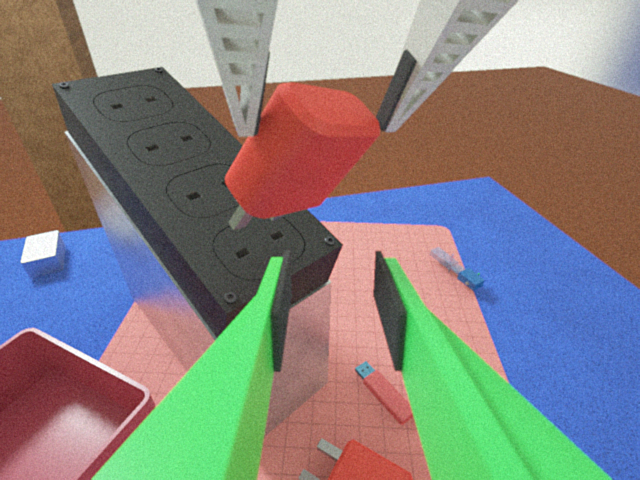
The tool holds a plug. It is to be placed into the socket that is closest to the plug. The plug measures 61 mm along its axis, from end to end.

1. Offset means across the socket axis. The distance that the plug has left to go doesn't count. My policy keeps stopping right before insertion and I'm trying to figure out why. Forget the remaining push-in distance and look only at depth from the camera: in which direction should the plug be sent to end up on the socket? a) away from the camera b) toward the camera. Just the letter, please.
a
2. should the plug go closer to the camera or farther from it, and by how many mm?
farther from the camera, 13.0 mm
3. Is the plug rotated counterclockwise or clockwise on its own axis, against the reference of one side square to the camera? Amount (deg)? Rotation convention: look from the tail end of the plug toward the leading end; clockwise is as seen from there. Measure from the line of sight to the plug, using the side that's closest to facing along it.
29° clockwise
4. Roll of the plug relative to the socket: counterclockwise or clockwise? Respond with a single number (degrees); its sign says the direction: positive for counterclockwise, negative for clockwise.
1
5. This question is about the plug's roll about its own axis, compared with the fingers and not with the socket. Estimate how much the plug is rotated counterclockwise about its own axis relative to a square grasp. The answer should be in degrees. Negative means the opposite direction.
20
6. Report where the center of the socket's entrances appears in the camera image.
(260, 243)
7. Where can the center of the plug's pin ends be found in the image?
(255, 220)
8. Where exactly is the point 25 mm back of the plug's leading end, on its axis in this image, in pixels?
(284, 180)
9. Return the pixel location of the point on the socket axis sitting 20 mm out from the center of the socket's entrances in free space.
(264, 217)
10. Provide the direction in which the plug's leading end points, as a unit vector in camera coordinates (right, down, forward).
[-0.55, 0.60, 0.58]
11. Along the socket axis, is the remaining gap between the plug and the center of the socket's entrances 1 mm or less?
No
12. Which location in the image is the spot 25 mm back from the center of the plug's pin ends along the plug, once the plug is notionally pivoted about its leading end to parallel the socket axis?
(261, 176)
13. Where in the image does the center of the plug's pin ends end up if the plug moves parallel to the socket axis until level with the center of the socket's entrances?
(250, 263)
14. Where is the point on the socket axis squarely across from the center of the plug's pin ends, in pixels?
(266, 201)
